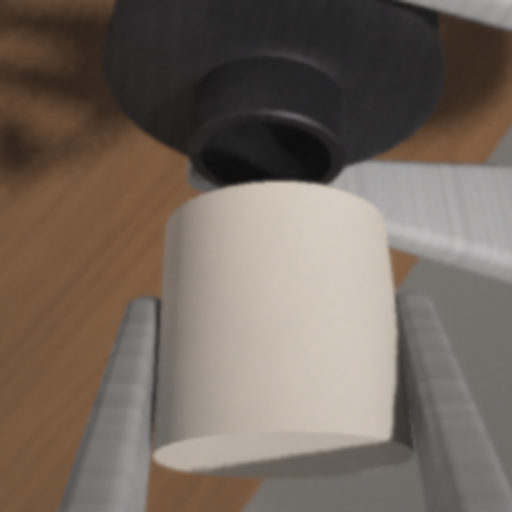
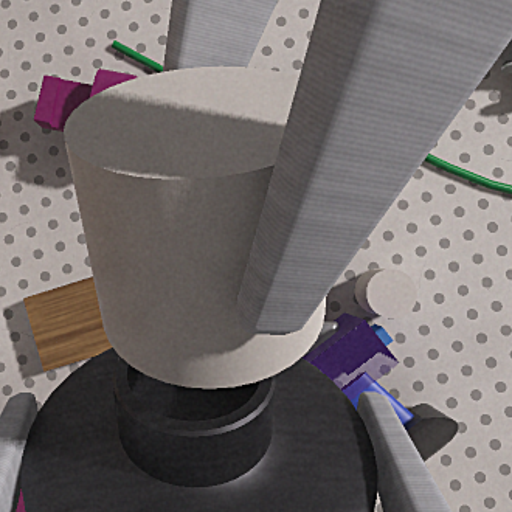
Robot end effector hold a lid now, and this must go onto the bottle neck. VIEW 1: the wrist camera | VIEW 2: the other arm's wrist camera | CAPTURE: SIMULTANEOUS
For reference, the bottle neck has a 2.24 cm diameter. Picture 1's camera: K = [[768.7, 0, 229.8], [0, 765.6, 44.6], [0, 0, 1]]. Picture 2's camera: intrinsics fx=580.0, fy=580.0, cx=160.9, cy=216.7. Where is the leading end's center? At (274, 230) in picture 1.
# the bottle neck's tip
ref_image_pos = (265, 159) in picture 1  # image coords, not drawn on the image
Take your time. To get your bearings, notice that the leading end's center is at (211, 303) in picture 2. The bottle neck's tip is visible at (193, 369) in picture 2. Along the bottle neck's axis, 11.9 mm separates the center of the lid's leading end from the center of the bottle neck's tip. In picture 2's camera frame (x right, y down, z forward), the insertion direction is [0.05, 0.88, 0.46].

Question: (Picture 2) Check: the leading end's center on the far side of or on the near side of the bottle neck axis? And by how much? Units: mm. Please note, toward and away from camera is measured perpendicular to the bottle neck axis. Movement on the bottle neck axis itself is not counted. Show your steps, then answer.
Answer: Picture 2: leading end at (211, 303), bottle neck at (193, 369)
Picture 1: leading end at (274, 230), bottle neck at (265, 159)
Let g be the gap along the axis, d the offset away from picture 2's camera, and s the offset to the right in picture 2
s ≈ 2.6 mm
In picture 2 it looks 8.1 mm out along the axis: 0.74 g + 0.67 d - 0.01 s = 8.1
In picture 1 it looks 1.7 mm across the axis (right is positive): -0.97 d + 0.25 s = 1.7
Solving: g = 12.0 mm, d = -1.1 mm
=> 1.1 mm to the near side

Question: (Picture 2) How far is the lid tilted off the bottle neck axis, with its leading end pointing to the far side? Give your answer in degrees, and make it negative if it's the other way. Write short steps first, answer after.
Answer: Leading end at (211, 303)
20 mm back along its center line: (201, 163)
If it were straight, that would be at (209, 155)
The difference has a component of 6.6 px to the near side
At about 3.46 px/mm, that's 6.6 / 3.46 = 1.9 mm
Its rear end leans asin(1.9 / 20) = 5° that way, so its leading end points to the far side
=> 5

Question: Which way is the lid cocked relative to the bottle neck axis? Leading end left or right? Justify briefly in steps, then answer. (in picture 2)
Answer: Leading end at (211, 303)
20 mm back along its center line: (201, 163)
If it were straight, that would be at (209, 155)
The difference has a component of 8.3 px left
At about 9.19 px/mm, that's 8.3 / 9.19 = 0.9 mm
Its rear end leans asin(0.9 / 20) = 3° that way, so its leading end points right
=> Right
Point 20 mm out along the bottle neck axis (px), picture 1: (257, 297)
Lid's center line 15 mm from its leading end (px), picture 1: (278, 352)
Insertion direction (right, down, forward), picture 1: [0.08, -0.75, 0.66]
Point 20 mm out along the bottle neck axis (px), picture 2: (189, 244)
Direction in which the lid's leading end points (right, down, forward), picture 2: [0.10, 0.84, 0.54]
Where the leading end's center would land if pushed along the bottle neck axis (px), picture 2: (212, 374)
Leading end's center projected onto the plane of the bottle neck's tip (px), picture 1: (278, 152)

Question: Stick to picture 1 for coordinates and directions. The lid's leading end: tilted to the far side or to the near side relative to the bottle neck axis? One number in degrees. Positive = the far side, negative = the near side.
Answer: -4
